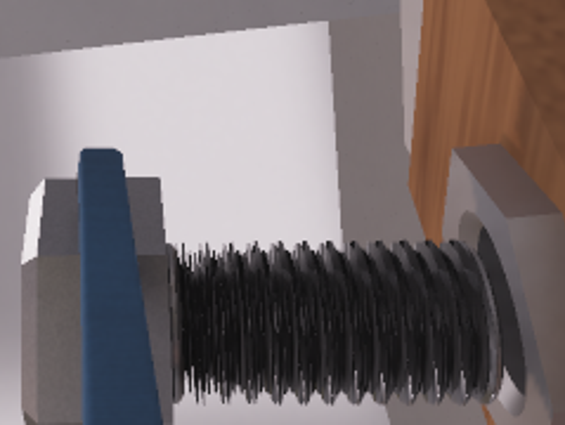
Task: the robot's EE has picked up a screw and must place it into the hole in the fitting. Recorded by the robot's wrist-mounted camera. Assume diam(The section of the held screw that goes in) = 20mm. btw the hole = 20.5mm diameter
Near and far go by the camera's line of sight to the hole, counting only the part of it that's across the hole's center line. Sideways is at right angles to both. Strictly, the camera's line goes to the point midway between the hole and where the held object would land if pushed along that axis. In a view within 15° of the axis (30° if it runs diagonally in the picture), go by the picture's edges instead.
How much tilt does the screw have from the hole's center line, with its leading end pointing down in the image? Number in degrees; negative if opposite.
5
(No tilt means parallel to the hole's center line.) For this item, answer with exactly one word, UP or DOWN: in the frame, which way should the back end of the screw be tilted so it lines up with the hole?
DOWN
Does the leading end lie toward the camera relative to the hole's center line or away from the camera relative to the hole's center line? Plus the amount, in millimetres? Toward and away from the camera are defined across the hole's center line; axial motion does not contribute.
1 mm toward
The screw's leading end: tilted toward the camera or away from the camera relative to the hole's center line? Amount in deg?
3° away
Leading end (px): (478, 320)
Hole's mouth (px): (489, 309)
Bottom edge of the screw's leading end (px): (490, 399)
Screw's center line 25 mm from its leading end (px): (280, 320)
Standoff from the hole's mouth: 2 mm
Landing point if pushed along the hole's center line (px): (493, 318)
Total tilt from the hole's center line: 6°
